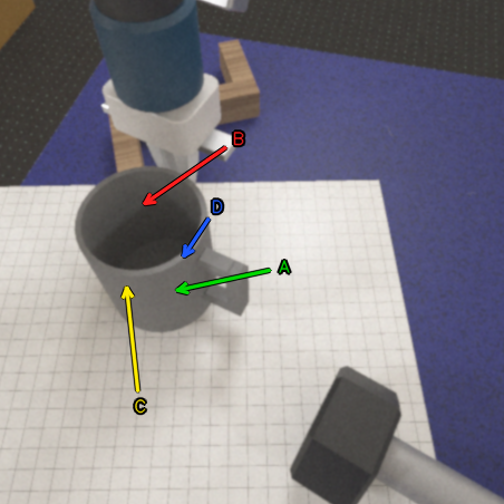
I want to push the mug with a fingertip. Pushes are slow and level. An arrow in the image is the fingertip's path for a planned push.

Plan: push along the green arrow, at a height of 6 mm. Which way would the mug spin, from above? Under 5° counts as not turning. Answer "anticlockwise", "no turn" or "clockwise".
clockwise
